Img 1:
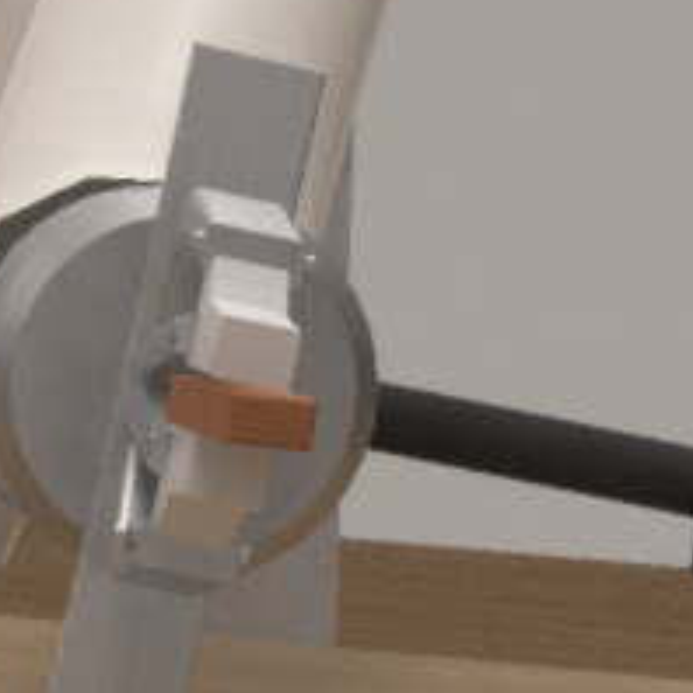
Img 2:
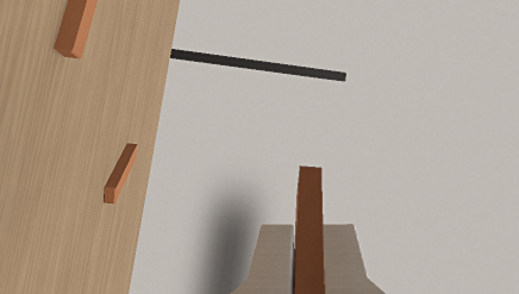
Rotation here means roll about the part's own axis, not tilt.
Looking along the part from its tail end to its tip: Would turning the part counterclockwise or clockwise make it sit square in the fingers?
counterclockwise
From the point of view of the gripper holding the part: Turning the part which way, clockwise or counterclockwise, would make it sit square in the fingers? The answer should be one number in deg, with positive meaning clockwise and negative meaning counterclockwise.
-6
